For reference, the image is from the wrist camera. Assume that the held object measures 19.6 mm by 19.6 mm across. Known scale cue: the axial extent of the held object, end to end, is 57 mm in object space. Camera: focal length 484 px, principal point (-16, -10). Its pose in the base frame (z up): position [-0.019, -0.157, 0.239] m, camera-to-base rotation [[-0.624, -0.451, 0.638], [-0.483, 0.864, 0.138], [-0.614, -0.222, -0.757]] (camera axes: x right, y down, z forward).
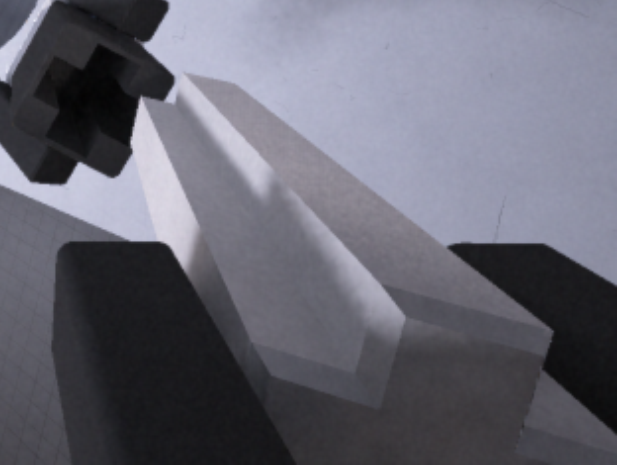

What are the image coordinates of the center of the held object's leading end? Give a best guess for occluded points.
(193, 131)
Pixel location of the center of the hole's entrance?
(92, 101)
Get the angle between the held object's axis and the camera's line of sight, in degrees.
22 degrees
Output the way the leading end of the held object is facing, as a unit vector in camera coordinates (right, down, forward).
[0.20, -0.05, 0.98]
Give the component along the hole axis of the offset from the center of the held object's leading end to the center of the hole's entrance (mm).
4.5 mm
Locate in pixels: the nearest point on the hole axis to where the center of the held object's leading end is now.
(96, 110)
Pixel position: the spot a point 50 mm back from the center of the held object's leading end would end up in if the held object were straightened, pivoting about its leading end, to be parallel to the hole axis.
(463, 437)
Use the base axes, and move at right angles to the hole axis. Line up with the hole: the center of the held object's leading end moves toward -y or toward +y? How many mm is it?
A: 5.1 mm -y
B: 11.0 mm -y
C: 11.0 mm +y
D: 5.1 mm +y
D
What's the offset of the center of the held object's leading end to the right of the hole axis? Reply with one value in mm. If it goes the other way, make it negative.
16.5
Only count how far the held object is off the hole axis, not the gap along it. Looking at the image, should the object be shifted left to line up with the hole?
Yes
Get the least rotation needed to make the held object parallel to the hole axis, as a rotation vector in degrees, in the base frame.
[0, -8, 0]
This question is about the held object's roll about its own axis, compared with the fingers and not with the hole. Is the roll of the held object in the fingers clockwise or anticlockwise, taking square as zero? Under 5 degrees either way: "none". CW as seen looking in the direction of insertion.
Clockwise
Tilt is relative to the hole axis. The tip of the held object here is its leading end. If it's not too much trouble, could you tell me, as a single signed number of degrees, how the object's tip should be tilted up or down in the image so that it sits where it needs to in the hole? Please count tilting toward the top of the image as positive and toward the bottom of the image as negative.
+4°
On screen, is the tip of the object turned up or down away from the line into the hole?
down
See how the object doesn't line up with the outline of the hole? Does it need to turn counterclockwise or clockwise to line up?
clockwise
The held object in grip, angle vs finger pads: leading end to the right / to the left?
Right
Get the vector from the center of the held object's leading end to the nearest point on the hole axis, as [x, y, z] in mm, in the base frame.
[12.2, 5.1, 10.4]
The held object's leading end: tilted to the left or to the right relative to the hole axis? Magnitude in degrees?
Right, 8 degrees
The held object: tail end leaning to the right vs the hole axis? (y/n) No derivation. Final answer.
No
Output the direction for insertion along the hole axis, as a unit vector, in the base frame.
[0.65, 0.00, -0.76]
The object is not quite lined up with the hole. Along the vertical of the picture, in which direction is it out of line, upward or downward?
Downward
